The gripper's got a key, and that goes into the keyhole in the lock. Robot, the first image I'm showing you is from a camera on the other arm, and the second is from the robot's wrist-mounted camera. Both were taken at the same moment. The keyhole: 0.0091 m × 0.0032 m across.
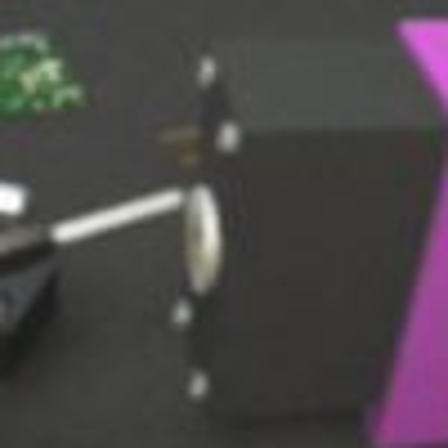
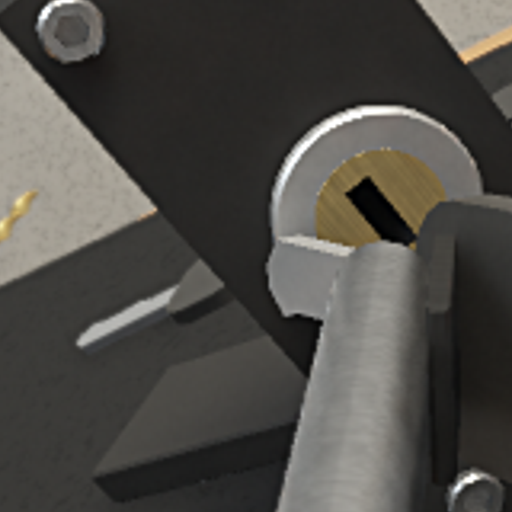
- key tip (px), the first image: (185, 199)
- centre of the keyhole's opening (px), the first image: (196, 241)
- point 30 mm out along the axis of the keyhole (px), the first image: (59, 247)
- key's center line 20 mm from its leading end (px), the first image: (104, 224)
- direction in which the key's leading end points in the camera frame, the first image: [0.89, -0.27, 0.36]
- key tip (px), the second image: (279, 274)
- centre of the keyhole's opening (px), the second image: (382, 216)
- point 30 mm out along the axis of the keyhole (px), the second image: (452, 295)
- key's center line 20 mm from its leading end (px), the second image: (371, 300)
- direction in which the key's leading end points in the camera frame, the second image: [-0.55, -0.13, 0.82]
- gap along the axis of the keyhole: 0.7 mm
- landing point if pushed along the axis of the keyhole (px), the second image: (278, 272)
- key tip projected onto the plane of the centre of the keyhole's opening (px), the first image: (188, 199)
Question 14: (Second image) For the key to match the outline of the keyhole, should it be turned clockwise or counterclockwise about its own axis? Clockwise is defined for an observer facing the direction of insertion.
counterclockwise
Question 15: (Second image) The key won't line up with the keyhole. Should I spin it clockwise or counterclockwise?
Spin it 35° counterclockwise.
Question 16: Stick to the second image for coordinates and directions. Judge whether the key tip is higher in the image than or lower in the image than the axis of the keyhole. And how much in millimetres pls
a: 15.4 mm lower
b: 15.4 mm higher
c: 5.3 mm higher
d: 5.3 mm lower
d
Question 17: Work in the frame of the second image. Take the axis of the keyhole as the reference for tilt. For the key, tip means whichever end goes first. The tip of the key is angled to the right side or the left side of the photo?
It is angled to the left side.
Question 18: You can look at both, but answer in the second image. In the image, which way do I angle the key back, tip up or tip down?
Tip up
